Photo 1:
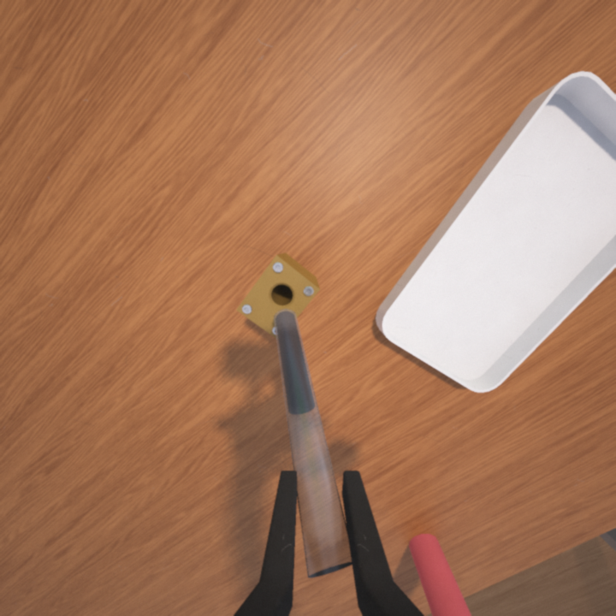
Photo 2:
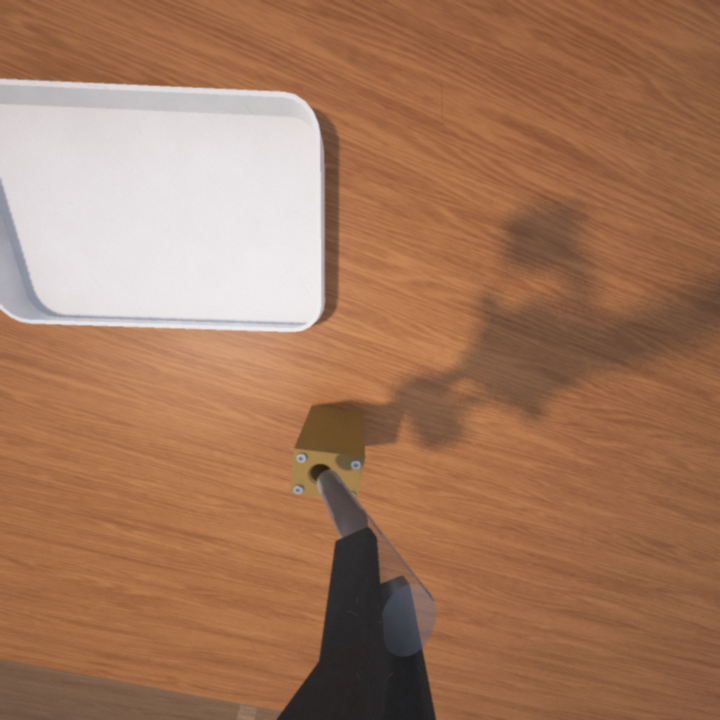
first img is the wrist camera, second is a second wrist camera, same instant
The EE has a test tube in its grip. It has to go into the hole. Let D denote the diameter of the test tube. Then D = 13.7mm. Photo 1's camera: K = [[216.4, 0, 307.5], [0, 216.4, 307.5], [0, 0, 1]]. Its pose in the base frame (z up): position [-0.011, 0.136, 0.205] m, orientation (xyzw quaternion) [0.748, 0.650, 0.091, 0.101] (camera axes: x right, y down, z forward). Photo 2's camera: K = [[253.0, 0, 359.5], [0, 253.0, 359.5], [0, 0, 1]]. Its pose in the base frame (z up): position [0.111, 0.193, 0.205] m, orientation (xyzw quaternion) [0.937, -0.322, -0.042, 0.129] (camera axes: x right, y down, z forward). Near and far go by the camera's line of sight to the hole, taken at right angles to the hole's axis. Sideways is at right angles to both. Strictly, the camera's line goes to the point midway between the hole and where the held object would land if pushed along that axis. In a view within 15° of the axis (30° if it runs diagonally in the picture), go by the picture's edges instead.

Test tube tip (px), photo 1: (284, 316)
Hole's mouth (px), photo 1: (281, 295)
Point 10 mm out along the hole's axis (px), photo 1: (280, 299)
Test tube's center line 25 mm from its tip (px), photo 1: (290, 348)
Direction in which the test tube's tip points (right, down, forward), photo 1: [-0.21, -0.67, 0.72]
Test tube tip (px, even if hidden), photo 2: (328, 481)
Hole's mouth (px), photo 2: (320, 474)
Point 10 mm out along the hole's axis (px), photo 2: (318, 485)
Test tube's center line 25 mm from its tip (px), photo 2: (336, 496)
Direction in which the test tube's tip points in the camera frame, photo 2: [-0.30, 0.15, 0.94]
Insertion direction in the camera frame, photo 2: [-0.01, -0.27, 0.96]
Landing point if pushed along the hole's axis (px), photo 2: (330, 464)
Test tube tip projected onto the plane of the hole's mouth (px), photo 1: (287, 309)
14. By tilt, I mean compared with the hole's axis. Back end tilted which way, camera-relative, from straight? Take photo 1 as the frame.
Away from the camera.
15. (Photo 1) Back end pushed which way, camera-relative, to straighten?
Toward the camera.
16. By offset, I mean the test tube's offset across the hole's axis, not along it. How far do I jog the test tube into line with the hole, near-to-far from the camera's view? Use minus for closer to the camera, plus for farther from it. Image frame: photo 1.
-7.8 mm
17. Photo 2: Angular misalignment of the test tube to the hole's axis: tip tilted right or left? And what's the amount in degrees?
12 degrees left
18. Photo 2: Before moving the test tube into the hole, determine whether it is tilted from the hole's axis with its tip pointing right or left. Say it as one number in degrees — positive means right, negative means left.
-12
